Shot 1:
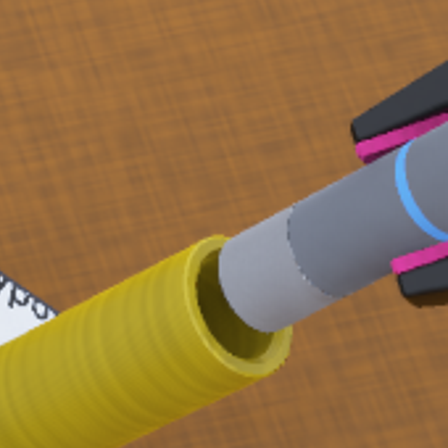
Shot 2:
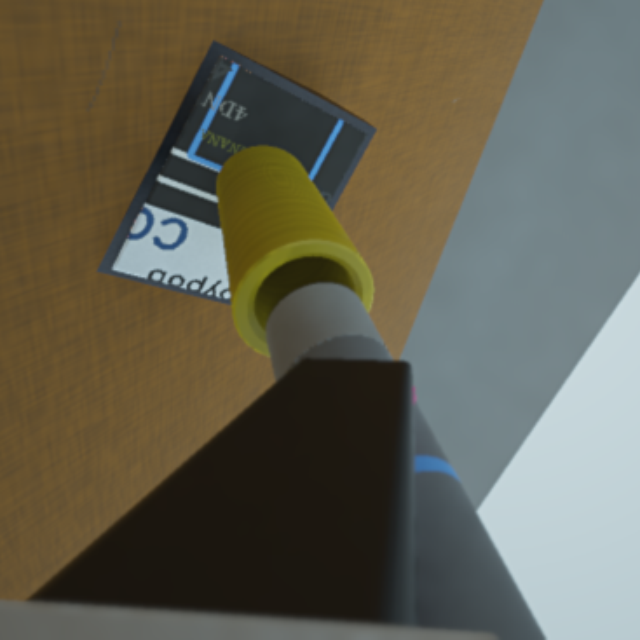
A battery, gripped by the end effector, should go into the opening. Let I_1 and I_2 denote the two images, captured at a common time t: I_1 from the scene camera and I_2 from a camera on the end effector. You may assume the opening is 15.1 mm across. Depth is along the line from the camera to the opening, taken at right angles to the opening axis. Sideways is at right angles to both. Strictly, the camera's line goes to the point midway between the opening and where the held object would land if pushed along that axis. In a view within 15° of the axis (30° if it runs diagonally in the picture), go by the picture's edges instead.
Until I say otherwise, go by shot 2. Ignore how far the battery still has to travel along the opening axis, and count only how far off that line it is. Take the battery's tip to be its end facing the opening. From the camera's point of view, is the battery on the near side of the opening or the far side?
The far side.

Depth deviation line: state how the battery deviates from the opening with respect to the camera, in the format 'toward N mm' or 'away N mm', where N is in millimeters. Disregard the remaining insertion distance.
away 1.7 mm
